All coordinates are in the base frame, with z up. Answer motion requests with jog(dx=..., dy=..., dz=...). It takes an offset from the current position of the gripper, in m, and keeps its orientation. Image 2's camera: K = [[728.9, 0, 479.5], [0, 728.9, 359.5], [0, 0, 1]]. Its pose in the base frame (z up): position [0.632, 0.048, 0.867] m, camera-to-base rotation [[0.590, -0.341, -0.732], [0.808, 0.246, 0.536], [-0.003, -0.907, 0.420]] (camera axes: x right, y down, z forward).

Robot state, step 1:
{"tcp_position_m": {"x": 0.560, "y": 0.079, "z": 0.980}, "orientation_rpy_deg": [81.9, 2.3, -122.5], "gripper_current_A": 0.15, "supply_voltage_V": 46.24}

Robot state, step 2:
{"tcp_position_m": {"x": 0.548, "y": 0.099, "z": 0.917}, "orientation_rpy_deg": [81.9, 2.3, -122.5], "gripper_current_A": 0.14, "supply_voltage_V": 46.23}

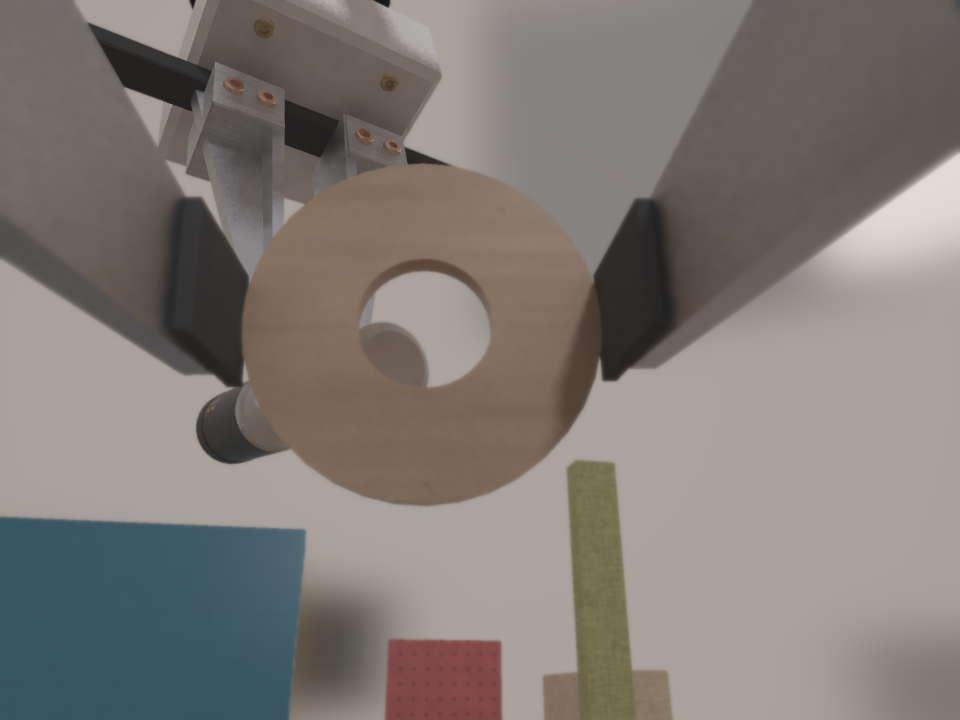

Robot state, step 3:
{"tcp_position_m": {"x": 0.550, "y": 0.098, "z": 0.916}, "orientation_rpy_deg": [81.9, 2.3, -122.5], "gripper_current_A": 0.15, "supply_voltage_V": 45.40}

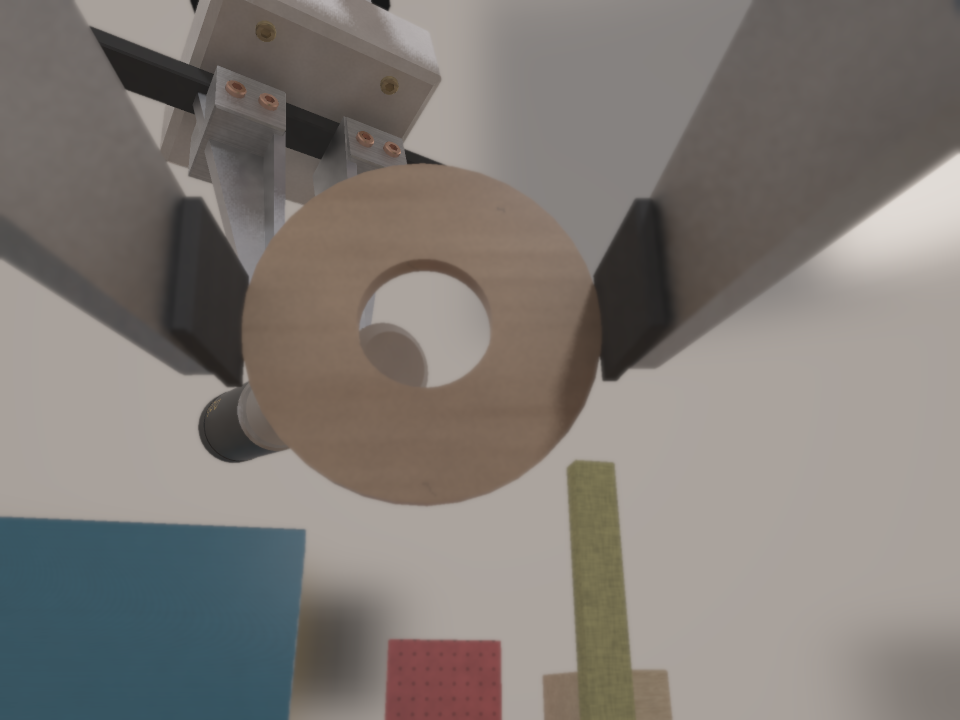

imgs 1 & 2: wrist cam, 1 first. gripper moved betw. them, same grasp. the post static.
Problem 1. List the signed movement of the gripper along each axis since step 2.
{"x": 0.002, "y": -0.001, "z": -0.001}
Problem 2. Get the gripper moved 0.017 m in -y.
jog(dx=0.000, dy=-0.017, dz=0.000)
